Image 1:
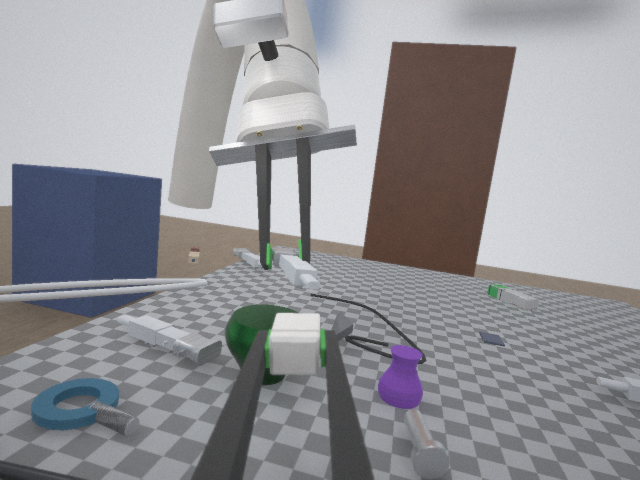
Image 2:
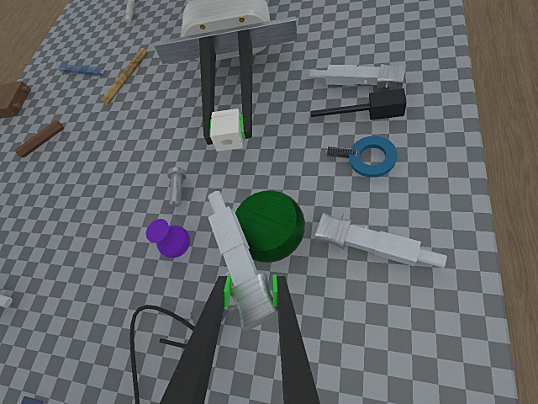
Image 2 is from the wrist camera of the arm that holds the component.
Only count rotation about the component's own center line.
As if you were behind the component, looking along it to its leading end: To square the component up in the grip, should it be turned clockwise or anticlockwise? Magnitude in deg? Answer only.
Clockwise, 18°
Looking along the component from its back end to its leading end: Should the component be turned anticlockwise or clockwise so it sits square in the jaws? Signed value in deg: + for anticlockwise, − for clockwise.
-18
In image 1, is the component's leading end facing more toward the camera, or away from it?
Toward
